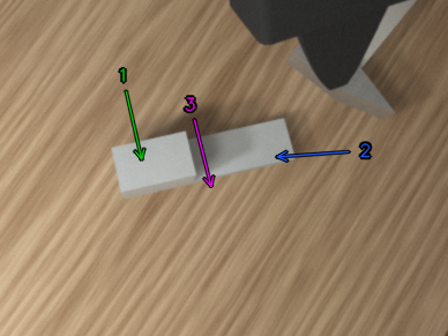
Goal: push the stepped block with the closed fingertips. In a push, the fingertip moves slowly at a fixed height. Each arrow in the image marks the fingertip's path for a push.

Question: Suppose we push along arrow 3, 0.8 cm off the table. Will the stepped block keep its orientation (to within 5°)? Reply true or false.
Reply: false
